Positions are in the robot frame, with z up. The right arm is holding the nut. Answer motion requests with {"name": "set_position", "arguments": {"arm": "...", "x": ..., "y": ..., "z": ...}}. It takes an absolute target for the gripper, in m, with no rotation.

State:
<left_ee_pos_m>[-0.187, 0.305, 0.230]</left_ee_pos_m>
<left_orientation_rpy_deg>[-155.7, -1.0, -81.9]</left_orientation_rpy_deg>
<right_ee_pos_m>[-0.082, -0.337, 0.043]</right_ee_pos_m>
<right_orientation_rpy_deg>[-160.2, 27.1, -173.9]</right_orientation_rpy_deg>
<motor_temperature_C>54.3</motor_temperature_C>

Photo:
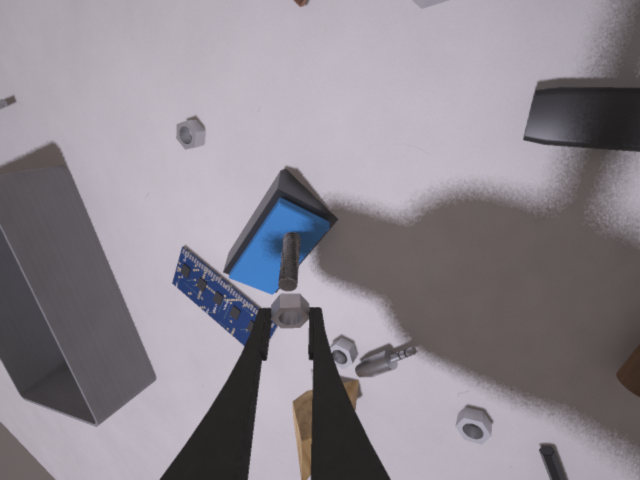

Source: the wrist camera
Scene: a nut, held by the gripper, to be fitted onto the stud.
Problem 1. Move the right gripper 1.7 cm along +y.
{"name": "set_position", "arguments": {"arm": "right", "x": -0.082, "y": -0.320, "z": 0.043}}
